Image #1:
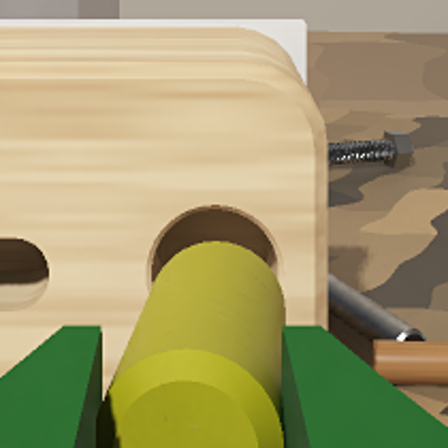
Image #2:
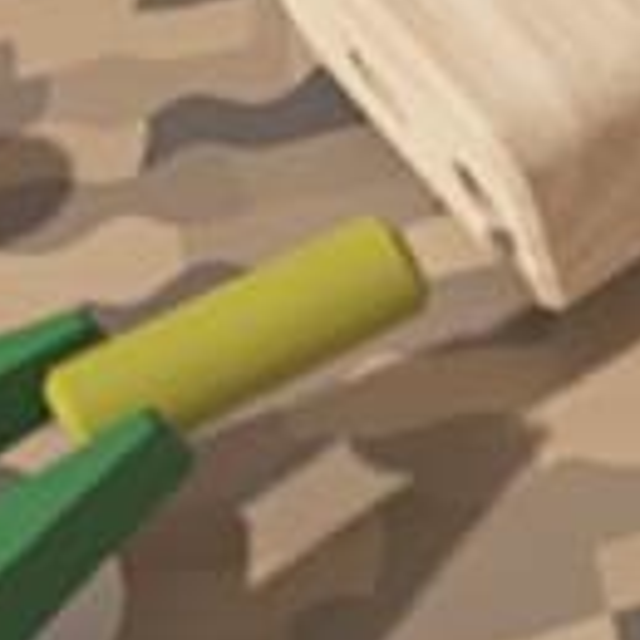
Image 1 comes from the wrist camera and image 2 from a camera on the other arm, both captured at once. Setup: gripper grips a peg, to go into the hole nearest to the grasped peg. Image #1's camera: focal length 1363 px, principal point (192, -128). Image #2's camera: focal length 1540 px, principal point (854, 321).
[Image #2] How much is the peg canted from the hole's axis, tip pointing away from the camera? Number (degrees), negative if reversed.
1

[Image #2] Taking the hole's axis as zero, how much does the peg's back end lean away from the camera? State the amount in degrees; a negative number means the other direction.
-1

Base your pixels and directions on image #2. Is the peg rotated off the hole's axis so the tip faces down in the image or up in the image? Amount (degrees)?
6 degrees down

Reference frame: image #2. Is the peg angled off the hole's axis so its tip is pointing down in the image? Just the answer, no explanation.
Yes

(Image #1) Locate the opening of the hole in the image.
(215, 274)

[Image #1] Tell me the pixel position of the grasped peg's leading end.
(217, 306)

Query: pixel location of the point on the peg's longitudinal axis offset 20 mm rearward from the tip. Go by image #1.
(207, 354)

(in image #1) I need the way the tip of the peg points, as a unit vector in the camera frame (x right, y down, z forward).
[0.07, 0.07, 0.99]

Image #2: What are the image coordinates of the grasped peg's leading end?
(409, 258)

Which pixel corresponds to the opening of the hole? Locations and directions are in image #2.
(484, 209)

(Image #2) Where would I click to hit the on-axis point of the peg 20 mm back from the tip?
(280, 323)

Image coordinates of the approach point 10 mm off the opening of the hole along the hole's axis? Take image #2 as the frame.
(427, 246)

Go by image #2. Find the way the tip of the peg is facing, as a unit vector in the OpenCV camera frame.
[0.80, -0.47, 0.36]

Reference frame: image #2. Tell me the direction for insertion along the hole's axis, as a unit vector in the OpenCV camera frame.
[0.76, -0.56, 0.33]

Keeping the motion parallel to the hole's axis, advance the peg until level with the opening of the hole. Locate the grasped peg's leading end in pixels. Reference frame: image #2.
(485, 209)

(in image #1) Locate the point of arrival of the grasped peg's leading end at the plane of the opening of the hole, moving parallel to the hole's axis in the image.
(215, 274)

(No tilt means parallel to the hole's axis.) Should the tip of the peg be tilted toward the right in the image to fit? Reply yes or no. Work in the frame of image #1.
no

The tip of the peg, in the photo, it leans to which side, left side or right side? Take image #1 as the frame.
right
